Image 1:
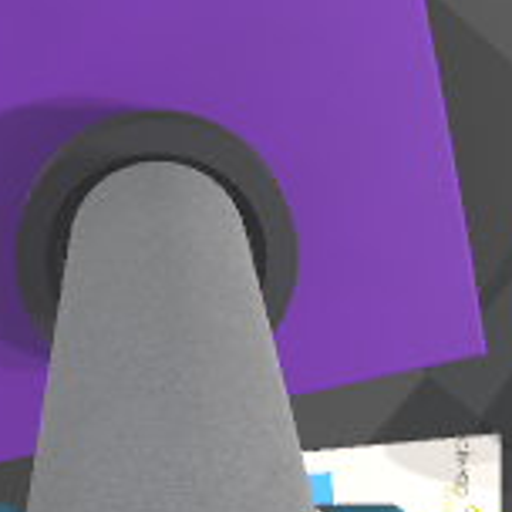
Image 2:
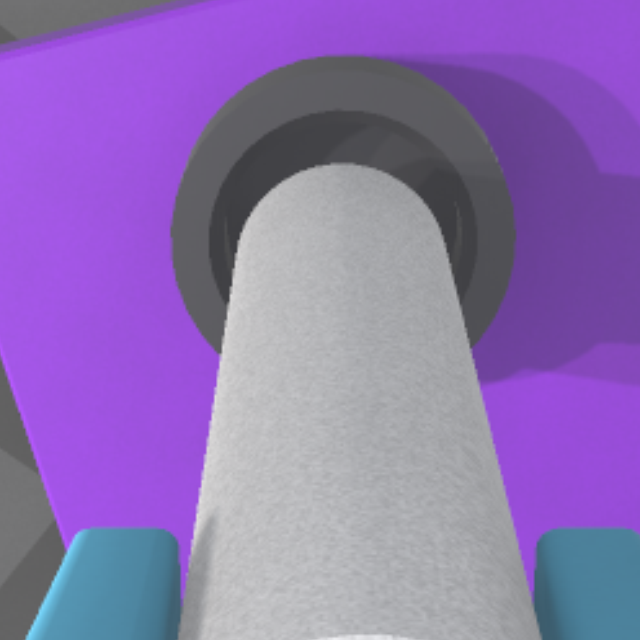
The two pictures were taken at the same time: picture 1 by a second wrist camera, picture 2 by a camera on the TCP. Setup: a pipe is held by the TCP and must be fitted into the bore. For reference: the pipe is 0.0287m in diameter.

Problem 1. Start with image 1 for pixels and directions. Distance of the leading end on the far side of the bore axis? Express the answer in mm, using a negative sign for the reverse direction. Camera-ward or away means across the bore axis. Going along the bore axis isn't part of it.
-3
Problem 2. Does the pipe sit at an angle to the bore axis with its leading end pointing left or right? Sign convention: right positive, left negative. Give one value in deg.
0
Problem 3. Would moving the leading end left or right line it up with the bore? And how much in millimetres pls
0 mm
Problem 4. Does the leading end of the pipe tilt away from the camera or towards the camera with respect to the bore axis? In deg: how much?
0°
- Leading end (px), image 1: (157, 247)
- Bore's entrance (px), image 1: (156, 261)
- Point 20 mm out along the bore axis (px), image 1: (157, 298)
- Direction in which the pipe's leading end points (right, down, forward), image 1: [0.00, -0.43, 0.90]
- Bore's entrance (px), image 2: (343, 244)
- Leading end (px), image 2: (341, 268)
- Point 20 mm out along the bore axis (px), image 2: (345, 289)
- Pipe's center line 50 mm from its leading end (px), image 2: (347, 400)
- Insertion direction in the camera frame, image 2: [0.00, -0.41, 0.91]
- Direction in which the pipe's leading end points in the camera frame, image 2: [0.00, -0.41, 0.91]
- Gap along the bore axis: 1 mm
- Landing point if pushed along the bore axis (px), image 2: (341, 265)
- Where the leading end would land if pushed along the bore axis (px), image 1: (157, 244)
